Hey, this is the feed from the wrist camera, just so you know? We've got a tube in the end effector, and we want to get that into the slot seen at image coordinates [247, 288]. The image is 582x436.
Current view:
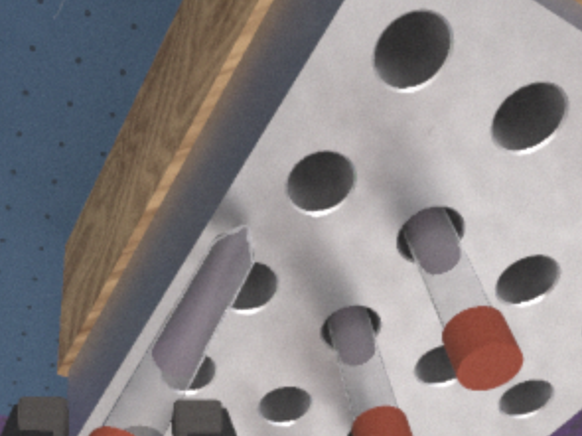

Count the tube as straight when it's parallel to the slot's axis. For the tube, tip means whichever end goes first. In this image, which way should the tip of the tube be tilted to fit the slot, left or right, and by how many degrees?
Left, 24 degrees
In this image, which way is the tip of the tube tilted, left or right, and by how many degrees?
Right, 24 degrees
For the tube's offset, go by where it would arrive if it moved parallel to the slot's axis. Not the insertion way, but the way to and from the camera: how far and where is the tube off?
17.9 mm too close to the camera
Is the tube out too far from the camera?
No
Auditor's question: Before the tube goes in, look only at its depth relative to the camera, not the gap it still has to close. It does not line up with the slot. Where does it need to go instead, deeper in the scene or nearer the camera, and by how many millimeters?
Deeper in the scene, 17.9 mm
